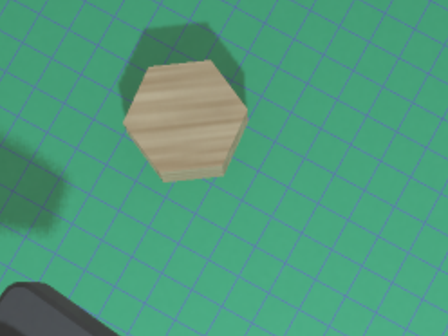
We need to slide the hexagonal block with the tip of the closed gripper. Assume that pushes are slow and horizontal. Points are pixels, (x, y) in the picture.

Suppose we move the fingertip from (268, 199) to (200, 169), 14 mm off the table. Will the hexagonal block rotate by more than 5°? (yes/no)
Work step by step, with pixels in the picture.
In the picture, it goes mostly left.
The center of mass is at (186, 122).
The push's line passes below the center of mass.
Pushing left, below the center of mass, turns it clockwise.
Answer: yes
